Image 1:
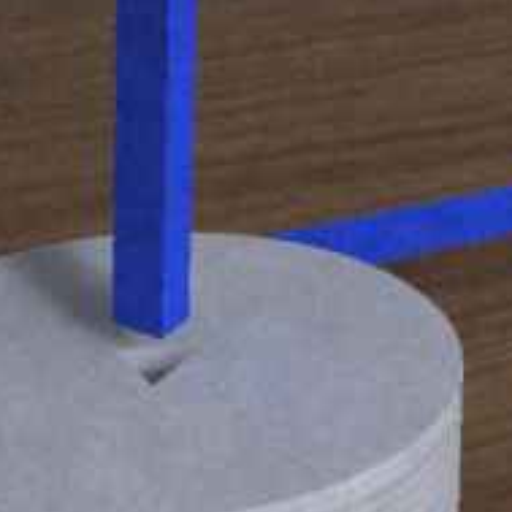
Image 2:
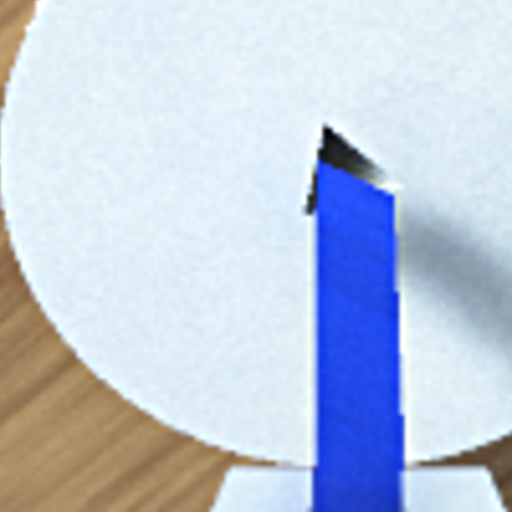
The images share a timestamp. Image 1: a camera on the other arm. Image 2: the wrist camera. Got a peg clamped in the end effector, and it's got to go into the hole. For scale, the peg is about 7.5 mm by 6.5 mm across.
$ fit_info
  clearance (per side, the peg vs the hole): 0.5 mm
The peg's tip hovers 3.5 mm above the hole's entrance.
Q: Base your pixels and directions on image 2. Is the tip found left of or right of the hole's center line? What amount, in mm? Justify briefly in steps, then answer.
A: Tip at (342, 192), hole at (344, 175)
Gap along the axis ≈ 3.5 mm
Pushed straight in, it lands at (342, 173)
Its miss has a component of 1.4 px left
Scale that way ≈ 11.53 px/mm
Offset = 1.4 / 11.53 = 0.1 mm
Answer: 0.1 mm left
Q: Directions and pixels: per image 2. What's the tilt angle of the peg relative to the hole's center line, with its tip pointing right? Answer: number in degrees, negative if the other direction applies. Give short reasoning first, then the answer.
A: Tip at (342, 192)
30 mm back along its center line: (344, 450)
If it were straight, that would be at (340, 389)
The difference has a component of 4.6 px right
At about 13.92 px/mm, that's 4.6 / 13.92 = 0.3 mm
Its back end leans asin(0.3 / 30) = 1° that way, so its tip points left
Answer: -1
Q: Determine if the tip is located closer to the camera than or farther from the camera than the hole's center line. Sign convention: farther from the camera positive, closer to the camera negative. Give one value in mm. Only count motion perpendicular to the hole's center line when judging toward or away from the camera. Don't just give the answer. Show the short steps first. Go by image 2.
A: Image 2: tip at (342, 192), hole at (344, 175)
Image 1: tip at (154, 328), hole at (155, 359)
Let g be the gap along the axis, d the offset away from image 2's camera, and s the offset to the right in image 2
s ≈ -0.1 mm
In image 2 it looks 1.4 mm out along the axis: 0.46 g + 0.89 d = 1.4
In image 1 it looks 3.0 mm out along the axis: 0.89 g + 0.43 d + 0.17 s = 3.0
Solving: g = 3.5 mm, d = -0.2 mm
Answer: -0.2
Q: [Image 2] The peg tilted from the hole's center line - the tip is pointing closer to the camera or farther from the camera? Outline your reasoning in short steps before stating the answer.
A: If it were straight, the peg would be seen about 28° from end-on
It's seen about 39° from end-on
Its back end leans 39 - 28 = 11° farther from the camera, so its tip points closer to the camera
Answer: closer
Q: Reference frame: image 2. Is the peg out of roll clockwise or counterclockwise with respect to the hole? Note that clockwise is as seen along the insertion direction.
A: counterclockwise
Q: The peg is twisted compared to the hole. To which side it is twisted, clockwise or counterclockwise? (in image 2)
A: Counterclockwise
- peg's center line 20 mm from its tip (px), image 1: (158, 124)
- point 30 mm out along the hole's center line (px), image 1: (141, 67)
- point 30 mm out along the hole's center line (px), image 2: (342, 364)
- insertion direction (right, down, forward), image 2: [0.00, -0.49, 0.87]
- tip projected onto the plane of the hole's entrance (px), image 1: (155, 360)
